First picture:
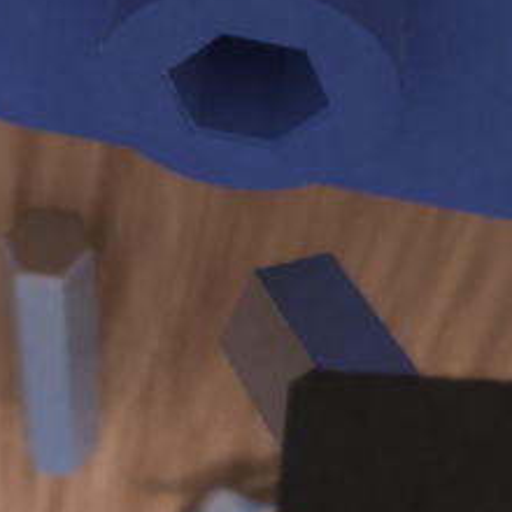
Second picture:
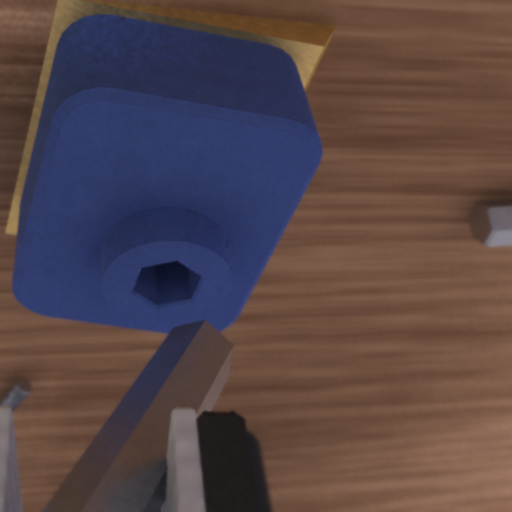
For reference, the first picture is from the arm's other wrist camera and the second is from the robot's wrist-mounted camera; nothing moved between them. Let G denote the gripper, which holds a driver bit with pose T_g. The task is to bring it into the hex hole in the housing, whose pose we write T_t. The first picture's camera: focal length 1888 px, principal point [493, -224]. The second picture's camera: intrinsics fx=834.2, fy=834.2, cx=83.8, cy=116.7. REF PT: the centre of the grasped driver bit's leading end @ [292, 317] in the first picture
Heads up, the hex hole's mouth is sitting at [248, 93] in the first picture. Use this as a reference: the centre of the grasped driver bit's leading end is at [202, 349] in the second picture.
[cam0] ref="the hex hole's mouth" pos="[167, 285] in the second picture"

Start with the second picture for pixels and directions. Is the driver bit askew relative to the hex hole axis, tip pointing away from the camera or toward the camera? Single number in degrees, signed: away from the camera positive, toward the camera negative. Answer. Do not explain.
28
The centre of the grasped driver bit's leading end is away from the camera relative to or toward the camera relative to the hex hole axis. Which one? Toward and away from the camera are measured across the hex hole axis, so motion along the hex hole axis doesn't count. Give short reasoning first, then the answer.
The second picture: tip at [202, 349], hex hole at [167, 285]
The first picture: tip at [292, 317], hex hole at [248, 93]
Let g be the gap along the axis, d the offset away from the second picture's camera, and s the offset to the right in the second picture
s ≈ 3.1 mm
In the second picture it looks 6.8 mm out along the axis: 0.77 g + 0.63 d - 0.01 s = 6.8
In the first picture it looks 3.5 mm across the axis (right is positive): -0.97 d + 0.24 s = 3.5
Solving: g = 11.2 mm, d = -2.8 mm
Final answer: toward
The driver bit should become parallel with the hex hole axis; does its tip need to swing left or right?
left
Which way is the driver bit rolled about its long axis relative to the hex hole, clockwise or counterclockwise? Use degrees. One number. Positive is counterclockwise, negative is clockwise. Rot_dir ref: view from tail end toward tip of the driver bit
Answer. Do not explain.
12
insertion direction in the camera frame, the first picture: [0.01, -0.63, 0.78]
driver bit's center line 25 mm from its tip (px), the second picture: [111, 498]
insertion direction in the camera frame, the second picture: [0.01, -0.63, 0.78]
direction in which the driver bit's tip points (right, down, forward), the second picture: [0.41, -0.21, 0.89]
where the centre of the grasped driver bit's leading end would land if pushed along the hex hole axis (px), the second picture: [192, 267]
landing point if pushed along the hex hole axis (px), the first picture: [312, 132]
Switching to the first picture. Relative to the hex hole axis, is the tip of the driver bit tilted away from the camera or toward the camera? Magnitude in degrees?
away, 27 deg
